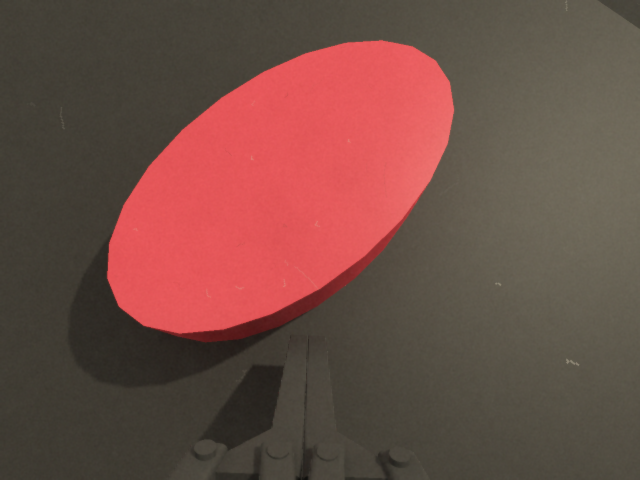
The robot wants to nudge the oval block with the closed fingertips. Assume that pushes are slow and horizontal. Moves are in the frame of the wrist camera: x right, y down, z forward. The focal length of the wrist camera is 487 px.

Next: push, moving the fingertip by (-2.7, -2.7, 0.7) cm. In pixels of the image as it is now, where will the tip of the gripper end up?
(226, 281)

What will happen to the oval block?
It slides, and turns clockwise by about 25° (seen from above).
